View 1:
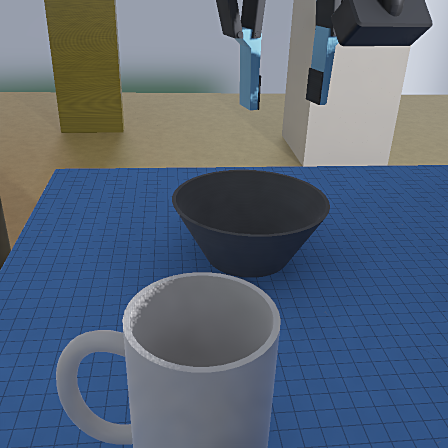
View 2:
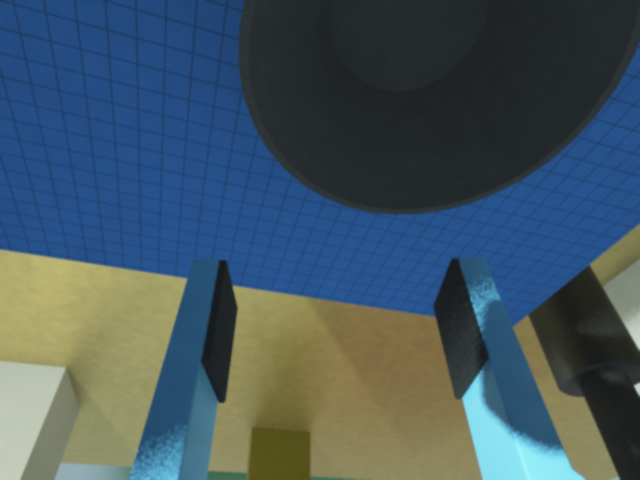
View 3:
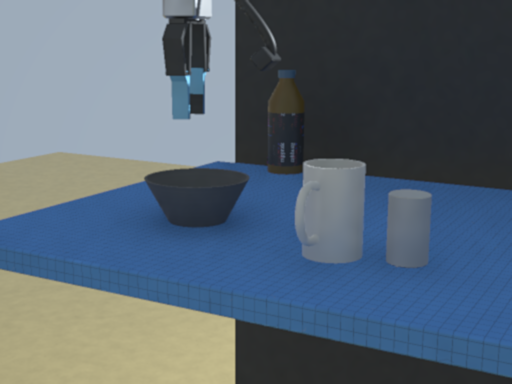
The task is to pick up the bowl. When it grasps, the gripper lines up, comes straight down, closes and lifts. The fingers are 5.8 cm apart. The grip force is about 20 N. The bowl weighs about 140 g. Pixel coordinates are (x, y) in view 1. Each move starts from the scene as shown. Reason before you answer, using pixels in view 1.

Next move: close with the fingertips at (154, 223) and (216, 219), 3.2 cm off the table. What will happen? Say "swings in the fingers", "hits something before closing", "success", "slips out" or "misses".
Way in: clear.
The fingers overlap it by 2.7 cm from their tips.
Width at the pads: 2.4 cm
Once gripped, the pads press on it about 20° from head-on.
Weight: about 140 g
Center of mass: (248, 230), 6.1 cm horizontally from the middle of where it's gripped
That's more twist than the pads can resist.
Answer: swings in the fingers

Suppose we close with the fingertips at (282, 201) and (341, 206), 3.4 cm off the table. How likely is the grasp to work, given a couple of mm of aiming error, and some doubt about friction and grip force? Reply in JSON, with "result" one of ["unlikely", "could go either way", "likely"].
Way in: a finger hits the bowl at (285, 175).
Answer: {"result": "unlikely"}
